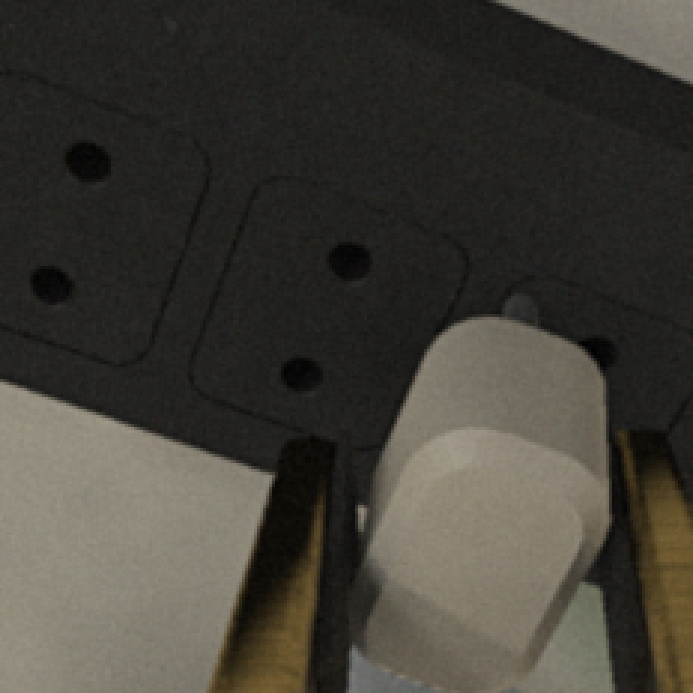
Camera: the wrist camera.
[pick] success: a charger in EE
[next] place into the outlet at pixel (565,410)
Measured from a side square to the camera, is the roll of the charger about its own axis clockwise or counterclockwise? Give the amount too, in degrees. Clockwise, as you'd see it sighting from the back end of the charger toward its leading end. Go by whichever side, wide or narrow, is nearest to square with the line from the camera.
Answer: 16.7° clockwise
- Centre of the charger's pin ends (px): (493, 365)
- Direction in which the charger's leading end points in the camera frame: [0.08, -0.47, 0.88]
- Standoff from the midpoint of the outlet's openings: 1 mm
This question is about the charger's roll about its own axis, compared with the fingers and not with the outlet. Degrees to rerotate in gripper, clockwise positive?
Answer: -22.6°
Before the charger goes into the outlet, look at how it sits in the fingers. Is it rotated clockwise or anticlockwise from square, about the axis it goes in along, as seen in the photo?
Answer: It's rotated clockwise from square.
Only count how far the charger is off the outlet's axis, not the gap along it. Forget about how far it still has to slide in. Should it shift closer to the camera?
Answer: No
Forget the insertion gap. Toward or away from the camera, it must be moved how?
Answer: Away from the camera
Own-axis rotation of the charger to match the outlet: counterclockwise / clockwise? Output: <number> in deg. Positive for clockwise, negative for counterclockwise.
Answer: +1.7
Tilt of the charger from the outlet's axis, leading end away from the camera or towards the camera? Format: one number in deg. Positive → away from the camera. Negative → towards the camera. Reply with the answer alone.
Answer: +3.3
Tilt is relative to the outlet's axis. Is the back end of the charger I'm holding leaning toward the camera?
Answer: Yes.
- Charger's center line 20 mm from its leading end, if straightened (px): (492, 455)
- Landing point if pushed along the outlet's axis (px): (493, 361)
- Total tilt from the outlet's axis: 4.0°
